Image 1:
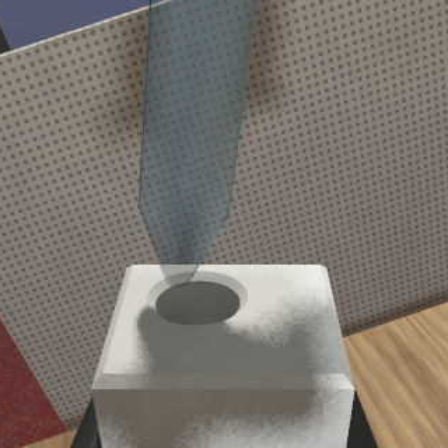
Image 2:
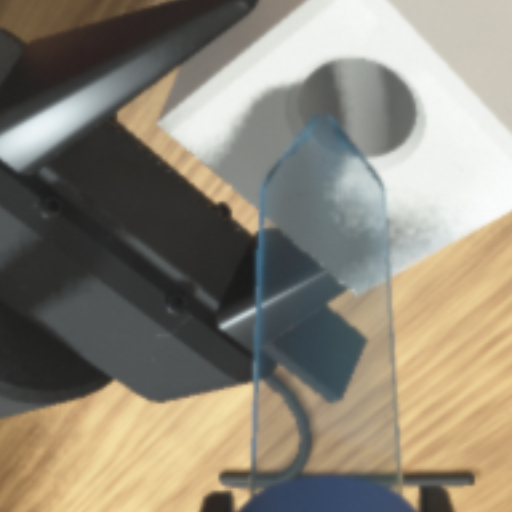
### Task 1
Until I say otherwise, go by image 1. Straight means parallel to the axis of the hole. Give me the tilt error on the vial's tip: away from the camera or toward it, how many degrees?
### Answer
Toward the camera, 6.0°
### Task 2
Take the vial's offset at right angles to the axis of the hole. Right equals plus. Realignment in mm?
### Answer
4 mm
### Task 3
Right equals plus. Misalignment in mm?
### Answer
-4 mm
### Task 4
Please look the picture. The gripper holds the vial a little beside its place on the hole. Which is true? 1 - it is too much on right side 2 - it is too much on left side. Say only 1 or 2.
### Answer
2
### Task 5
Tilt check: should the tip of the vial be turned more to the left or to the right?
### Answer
right
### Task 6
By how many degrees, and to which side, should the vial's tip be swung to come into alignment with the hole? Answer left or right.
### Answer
8.3 degrees, right
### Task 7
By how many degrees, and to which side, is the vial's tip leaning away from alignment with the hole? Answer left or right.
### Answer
8.3 degrees, left
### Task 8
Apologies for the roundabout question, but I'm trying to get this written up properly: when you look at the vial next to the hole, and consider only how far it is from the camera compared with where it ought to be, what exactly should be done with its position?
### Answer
Move it farther from the camera
